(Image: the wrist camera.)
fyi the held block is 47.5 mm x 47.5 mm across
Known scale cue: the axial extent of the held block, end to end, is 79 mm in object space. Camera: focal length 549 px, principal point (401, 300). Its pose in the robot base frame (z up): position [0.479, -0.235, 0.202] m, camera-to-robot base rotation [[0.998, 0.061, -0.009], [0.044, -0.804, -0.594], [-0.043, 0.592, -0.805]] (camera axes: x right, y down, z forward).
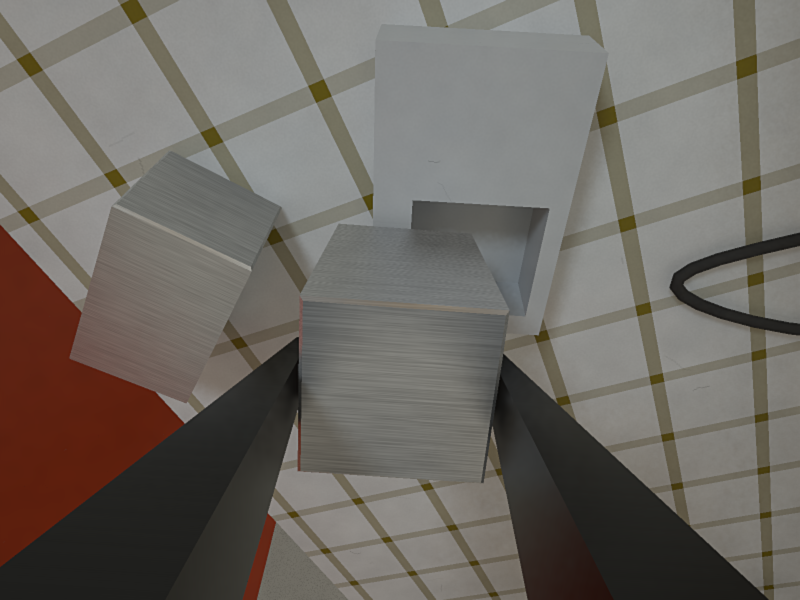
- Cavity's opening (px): (472, 262)
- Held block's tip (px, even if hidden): (400, 290)
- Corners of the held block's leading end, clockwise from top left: (341, 225), (468, 235), (454, 350), (337, 341)
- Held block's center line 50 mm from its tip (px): (398, 346)
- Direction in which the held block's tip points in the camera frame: [0.01, -0.34, 0.94]
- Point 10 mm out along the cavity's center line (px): (474, 277)
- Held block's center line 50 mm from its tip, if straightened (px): (392, 386)
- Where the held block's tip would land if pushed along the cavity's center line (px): (401, 276)
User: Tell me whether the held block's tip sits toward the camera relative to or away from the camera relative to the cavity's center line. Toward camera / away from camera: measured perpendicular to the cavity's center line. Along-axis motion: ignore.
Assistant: Away
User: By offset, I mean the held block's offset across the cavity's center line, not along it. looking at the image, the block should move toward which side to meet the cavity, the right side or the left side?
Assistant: the right side
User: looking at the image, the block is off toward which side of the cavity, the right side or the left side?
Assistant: the left side
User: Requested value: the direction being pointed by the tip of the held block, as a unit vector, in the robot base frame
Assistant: [-0.02, -0.28, -0.96]
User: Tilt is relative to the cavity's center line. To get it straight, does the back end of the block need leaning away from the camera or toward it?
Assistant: Away from the camera
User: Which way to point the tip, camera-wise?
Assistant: Toward the camera.
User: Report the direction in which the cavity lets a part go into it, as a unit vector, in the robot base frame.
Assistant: [0.00, 0.00, -1.00]
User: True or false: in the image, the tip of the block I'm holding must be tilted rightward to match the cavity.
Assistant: True
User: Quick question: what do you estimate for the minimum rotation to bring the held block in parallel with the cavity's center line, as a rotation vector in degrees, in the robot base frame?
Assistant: [17, -1, 0]
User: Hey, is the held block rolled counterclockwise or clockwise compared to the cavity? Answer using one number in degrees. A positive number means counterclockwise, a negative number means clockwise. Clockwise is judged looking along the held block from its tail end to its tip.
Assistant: -1.4
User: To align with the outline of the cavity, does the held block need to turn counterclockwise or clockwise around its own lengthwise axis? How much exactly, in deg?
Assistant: Counterclockwise, 1.4°
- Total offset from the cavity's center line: 28.0 mm
